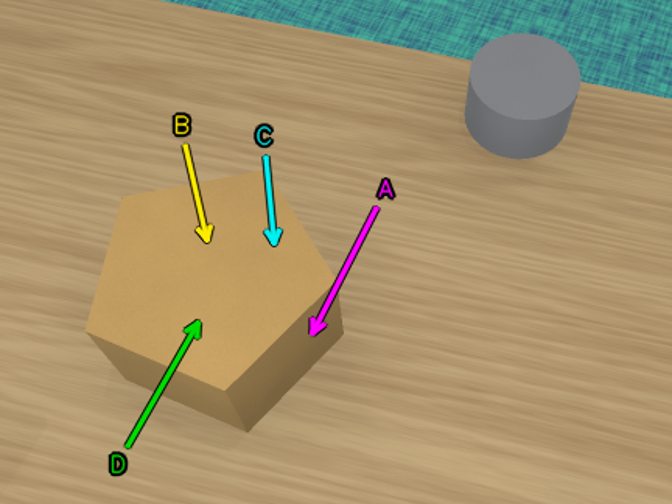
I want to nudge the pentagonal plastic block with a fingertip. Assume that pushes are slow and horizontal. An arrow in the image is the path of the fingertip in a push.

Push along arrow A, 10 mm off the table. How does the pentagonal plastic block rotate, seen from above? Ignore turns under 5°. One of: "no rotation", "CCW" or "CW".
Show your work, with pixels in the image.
The push goes from (376, 208) to (312, 332).
In the image, it goes mostly down.
The center of mass is at (220, 299). Projected to the push's height, it's at (226, 313).
The push's line passes right of the center of mass.
Pushing down, right of the center of mass, turns it clockwise.
Answer: CW
